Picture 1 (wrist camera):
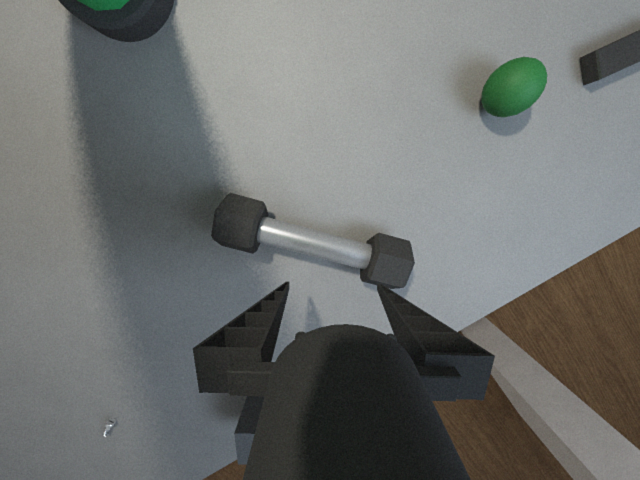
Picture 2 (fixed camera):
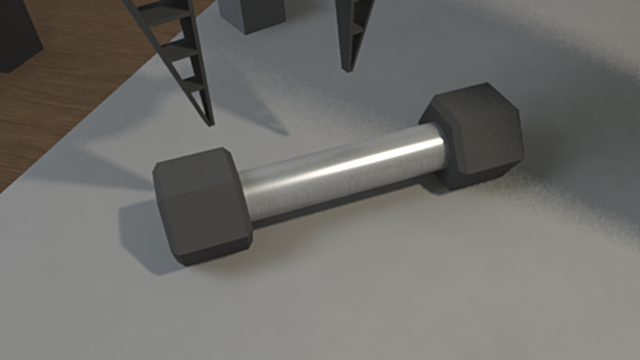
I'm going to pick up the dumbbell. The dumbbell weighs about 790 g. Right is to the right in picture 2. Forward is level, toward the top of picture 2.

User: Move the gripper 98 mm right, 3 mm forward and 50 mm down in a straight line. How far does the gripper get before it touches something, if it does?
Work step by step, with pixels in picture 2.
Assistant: Path of the gripper's tip: (282, 95) to (483, 165)
Height above the table: 58 mm to 9 mm
After 45 mm, a finger hits the dumbbell at (432, 100).
Answer: About 45 mm
